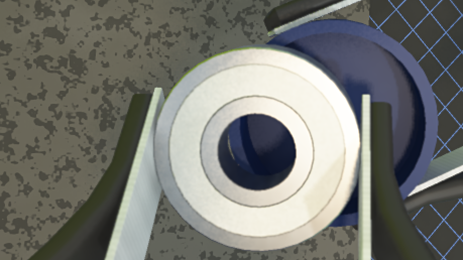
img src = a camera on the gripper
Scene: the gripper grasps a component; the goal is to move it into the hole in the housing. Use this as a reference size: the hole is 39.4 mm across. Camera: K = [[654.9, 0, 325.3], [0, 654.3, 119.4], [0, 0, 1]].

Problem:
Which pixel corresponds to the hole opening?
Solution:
(332, 126)

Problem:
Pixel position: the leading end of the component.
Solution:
(264, 140)

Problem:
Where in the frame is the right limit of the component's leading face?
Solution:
(359, 140)

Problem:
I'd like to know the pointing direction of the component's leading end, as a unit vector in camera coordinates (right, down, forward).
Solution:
[0.02, -0.16, 0.99]

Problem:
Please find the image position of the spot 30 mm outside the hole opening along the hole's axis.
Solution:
(330, 157)

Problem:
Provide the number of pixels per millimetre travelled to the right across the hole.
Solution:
4.7

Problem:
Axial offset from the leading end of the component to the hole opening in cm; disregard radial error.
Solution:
Hard to tell when looking along the axis: probably 0.2 to 1.7 cm. A look from the side would settle it.

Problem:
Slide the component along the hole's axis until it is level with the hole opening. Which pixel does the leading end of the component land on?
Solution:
(267, 134)

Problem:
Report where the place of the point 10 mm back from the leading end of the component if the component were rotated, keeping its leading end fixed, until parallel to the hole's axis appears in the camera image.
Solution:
(257, 150)

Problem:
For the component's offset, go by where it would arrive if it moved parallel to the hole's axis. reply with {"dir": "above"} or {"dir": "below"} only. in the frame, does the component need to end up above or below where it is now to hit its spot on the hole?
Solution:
{"dir": "above"}
